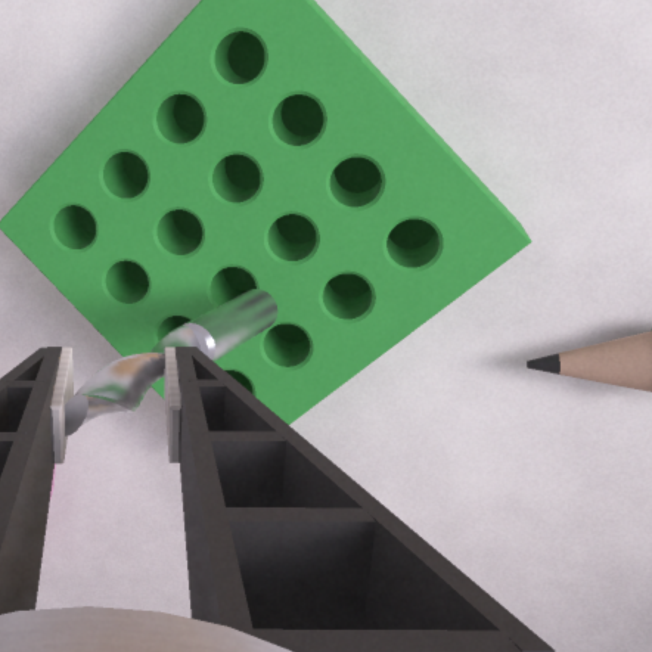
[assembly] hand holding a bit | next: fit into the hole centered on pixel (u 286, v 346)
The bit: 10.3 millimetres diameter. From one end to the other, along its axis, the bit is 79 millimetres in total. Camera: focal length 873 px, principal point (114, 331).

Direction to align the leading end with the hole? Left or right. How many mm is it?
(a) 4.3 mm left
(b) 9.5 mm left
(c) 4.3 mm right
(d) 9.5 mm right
d
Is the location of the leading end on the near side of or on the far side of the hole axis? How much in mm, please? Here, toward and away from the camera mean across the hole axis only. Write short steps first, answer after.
Leading end at (259, 308), hole at (286, 346)
Gap along the axis ≈ 9.4 mm
Pushed straight in, it lands at (264, 297)
Its miss has a component of 39.0 px to the near side
Scale that way ≈ 3.67 px/mm
Offset = 39.0 / 3.67 = 10.6 mm
So: 10.6 mm to the near side
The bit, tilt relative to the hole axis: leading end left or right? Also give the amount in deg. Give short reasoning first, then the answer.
Leading end at (259, 308)
50 mm back along its center line: (156, 367)
If it were straight, that would be at (225, 385)
The difference has a component of 71.6 px left
At about 5.07 px/mm, that's 71.6 / 5.07 = 14.1 mm
Its tail end leans asin(14.1 / 50) = 16° that way, so its leading end points right
So: 16° right
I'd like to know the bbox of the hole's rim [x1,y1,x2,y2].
[263, 324, 309, 368]
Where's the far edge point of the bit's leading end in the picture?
(254, 323)
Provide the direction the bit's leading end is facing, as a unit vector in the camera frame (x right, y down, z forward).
[0.55, -0.26, 0.80]
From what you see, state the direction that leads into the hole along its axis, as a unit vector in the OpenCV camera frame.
[0.28, -0.33, 0.90]
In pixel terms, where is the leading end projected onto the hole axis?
(282, 359)
